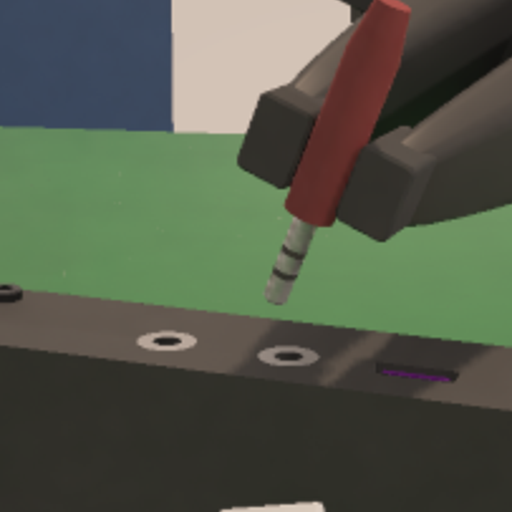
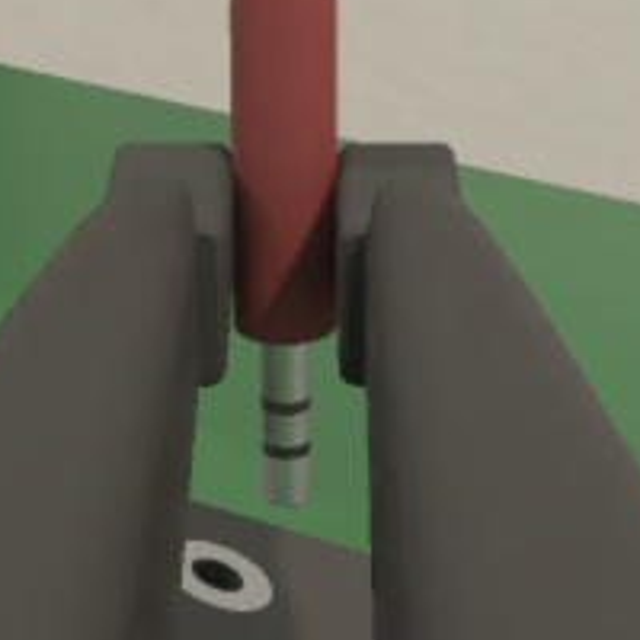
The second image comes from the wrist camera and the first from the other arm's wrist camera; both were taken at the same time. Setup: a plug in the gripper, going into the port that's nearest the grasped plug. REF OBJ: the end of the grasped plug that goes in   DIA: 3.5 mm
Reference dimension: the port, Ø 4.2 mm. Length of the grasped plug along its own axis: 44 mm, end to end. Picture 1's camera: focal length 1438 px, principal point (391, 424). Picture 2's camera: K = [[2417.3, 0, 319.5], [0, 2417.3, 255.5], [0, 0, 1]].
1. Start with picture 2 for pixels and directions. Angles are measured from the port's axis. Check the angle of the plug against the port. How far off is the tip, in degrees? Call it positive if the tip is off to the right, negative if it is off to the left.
+21°
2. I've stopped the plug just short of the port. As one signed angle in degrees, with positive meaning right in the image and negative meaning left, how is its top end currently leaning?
-21°
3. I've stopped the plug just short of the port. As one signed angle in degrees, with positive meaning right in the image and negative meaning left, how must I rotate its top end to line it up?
21°
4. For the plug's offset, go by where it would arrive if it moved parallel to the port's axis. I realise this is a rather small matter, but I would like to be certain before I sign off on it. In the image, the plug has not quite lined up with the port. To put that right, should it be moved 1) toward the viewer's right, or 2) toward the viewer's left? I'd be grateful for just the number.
2
